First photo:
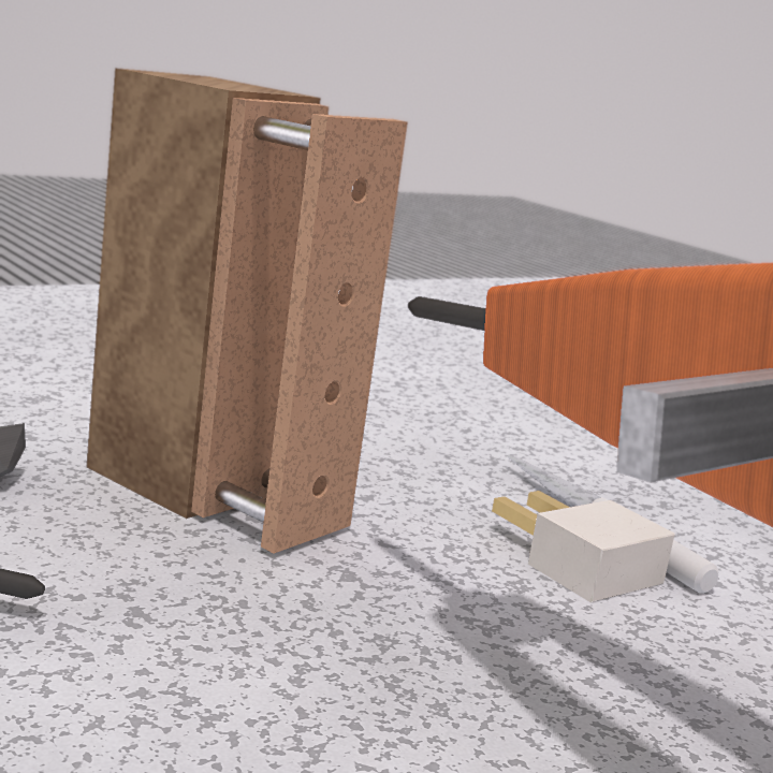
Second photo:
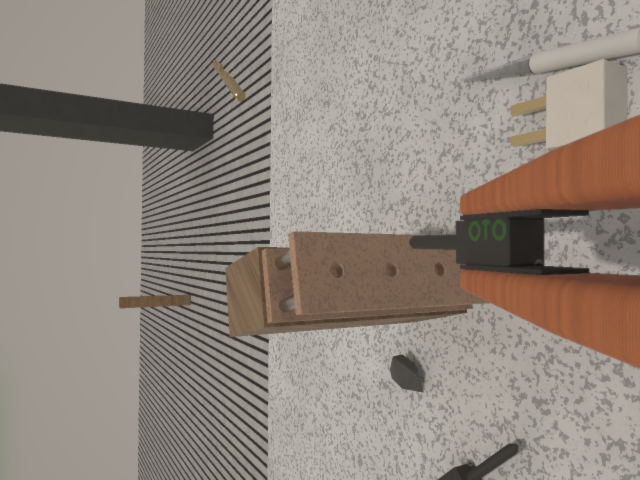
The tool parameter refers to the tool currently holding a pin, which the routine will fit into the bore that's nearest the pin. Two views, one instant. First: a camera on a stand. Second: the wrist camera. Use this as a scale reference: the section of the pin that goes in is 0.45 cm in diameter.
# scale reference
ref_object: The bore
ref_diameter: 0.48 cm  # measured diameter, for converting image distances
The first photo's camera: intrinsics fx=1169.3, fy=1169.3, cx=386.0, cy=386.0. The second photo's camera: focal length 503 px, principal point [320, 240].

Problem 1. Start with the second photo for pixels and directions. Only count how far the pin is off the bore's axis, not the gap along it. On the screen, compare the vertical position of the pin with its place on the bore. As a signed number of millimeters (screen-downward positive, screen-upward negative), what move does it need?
+7 mm

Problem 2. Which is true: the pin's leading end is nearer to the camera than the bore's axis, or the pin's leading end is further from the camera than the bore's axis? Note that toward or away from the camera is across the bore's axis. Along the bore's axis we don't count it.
Further

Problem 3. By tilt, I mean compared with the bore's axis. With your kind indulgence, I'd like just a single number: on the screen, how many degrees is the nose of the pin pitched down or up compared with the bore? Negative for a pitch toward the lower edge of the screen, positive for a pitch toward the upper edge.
+11°

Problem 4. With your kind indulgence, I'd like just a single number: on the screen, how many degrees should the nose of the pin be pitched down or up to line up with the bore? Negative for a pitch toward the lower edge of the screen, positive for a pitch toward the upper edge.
-11°

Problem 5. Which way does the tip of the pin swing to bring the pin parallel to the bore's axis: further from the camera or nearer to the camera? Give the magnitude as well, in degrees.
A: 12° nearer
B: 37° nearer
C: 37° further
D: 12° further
A

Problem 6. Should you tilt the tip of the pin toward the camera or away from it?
toward
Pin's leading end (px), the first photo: [410, 305]
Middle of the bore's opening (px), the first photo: [346, 294]
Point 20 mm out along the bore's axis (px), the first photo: [419, 317]
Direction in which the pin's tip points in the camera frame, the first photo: [-0.61, -0.17, 0.78]
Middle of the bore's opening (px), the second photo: [392, 269]
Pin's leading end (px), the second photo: [411, 242]
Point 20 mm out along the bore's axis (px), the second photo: [429, 257]
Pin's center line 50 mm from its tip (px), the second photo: [522, 242]
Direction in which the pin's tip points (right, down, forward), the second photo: [-0.36, 0.01, 0.93]
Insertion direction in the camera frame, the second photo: [-0.48, 0.25, 0.84]
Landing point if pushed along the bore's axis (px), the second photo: [389, 251]
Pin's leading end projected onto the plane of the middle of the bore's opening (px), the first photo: [366, 291]
